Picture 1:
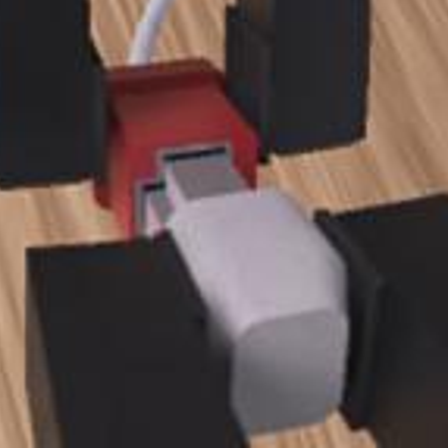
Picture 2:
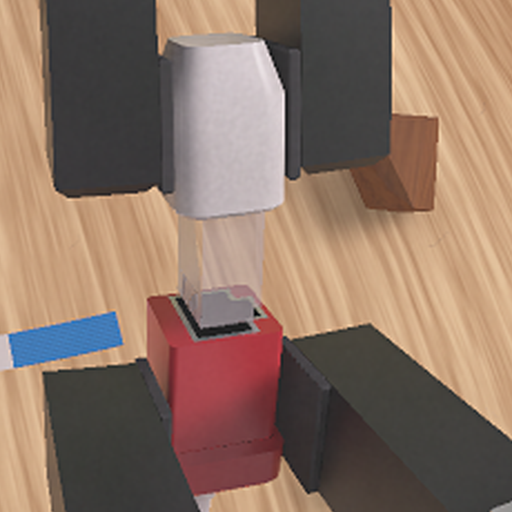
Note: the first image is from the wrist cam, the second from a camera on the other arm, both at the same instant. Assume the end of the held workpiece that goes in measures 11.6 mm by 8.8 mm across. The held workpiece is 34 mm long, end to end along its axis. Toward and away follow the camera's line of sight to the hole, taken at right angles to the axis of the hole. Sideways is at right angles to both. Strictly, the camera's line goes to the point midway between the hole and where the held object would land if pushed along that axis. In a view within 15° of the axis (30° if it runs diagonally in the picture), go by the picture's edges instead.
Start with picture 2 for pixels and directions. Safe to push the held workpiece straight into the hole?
Yes. It's lined up and straight, so push it straight in.
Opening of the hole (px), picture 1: [194, 199]
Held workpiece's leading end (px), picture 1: [194, 204]
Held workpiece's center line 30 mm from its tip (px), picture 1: [274, 348]
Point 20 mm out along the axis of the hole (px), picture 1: [242, 287]
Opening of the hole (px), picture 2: [212, 313]
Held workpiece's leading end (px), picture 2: [213, 306]
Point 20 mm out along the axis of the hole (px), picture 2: [214, 165]
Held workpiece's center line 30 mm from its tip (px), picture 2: [214, 74]
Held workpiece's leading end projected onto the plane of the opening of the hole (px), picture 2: [213, 313]
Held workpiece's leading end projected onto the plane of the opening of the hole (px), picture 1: [192, 200]
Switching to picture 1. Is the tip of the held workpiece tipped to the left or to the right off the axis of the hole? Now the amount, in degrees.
0°
